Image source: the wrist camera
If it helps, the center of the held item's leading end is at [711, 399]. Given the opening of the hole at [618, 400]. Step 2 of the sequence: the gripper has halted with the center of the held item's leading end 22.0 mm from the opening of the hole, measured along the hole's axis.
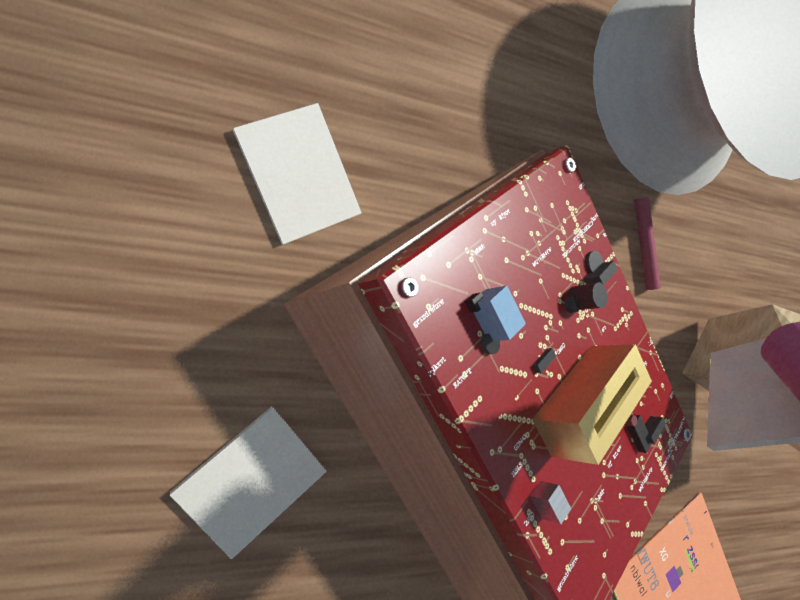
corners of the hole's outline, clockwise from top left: [634, 369], [638, 377], [599, 434], [595, 427]
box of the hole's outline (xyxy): [595, 369, 638, 434]
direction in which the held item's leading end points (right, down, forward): [-0.43, 0.35, 0.83]
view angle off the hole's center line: 59°
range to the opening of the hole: 14.7 cm
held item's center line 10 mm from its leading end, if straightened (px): [762, 401]
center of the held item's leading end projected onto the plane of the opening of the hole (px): [620, 395]

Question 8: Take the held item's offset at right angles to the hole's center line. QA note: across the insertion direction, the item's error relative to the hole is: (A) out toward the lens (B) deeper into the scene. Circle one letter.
B

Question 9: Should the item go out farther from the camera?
No

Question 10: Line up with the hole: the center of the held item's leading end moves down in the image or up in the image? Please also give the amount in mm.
down, 1.4 mm

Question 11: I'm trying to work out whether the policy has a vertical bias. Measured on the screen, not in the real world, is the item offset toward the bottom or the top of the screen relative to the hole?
Top

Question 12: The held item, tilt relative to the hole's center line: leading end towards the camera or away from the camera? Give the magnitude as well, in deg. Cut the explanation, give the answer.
away, 10°

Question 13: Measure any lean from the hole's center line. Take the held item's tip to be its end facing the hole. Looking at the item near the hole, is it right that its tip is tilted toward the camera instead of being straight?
No

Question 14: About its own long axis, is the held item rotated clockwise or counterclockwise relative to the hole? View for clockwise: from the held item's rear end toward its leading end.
counterclockwise

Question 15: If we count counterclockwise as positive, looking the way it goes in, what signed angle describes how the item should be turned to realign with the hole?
-24°
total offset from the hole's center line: 1.9 mm
